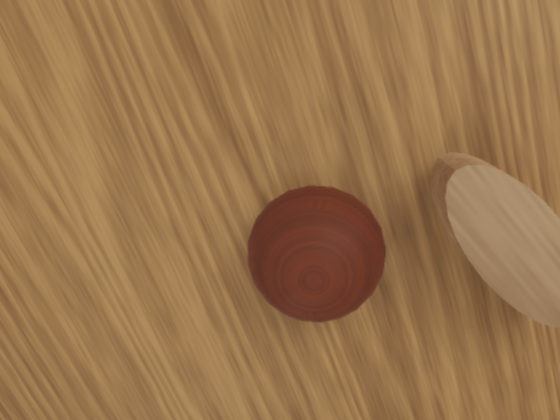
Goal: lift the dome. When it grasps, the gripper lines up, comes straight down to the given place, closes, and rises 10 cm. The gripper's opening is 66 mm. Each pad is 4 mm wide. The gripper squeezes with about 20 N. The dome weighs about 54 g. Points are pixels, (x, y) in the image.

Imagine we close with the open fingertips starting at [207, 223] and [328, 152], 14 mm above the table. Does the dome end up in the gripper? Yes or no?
No
